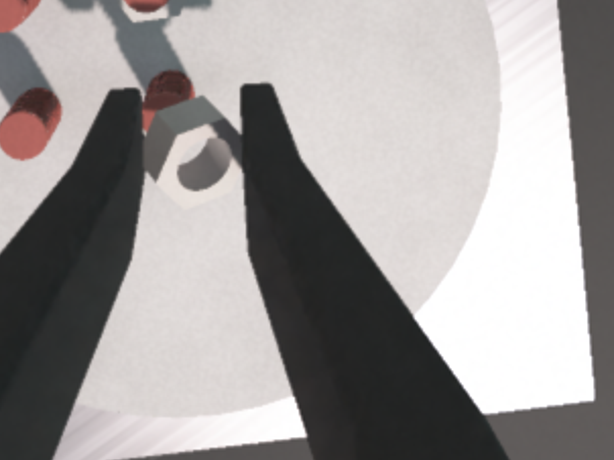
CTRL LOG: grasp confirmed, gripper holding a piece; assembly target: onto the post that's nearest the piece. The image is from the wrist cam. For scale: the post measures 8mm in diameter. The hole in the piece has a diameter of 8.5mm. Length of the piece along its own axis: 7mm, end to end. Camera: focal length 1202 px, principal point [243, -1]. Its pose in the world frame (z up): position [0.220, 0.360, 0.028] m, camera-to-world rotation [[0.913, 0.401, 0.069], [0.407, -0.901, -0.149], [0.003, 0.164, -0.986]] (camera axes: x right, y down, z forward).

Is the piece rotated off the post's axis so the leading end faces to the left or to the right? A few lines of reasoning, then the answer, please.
Leading end at [182, 139]
10 mm back along its center line: [215, 176]
If it were straight, that would be at [178, 160]
The difference has a component of 40.2 px to the right
At about 7.47 px/mm, that's 40.2 / 7.47 = 5.4 mm
Its back end leans asin(5.4 / 10) = 33° that way, so its leading end points to the left
Final answer: Left

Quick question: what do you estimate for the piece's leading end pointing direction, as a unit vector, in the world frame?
[-0.56, 0.06, -0.82]

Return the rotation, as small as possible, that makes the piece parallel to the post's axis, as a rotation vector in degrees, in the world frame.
[-4, -34, 0]

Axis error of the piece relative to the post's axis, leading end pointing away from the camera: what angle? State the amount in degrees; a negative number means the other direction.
-12

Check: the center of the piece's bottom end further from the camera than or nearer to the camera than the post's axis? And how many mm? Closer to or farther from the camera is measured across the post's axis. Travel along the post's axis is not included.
0.8 mm nearer

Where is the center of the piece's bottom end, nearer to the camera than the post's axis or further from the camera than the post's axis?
Nearer

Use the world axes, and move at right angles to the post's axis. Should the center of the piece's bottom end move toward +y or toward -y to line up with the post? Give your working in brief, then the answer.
Move to the right ≈ -3.0 mm, along [0.98, 0.21, 0.00]
Move further from the camera ≈ 0.8 mm, along [0.21, -0.98, 0.00]
y: -3.0 × 0.21 + 0.8 × -0.98 = -1.4 mm
Final answer: -y

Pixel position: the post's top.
[165, 117]

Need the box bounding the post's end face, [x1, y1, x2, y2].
[140, 92, 190, 141]

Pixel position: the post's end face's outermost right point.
[190, 122]

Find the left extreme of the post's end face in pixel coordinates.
[140, 112]

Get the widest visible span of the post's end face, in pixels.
51

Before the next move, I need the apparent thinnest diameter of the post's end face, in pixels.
49

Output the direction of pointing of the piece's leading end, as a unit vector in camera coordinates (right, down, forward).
[-0.49, -0.41, 0.76]

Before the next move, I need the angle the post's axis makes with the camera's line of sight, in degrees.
15
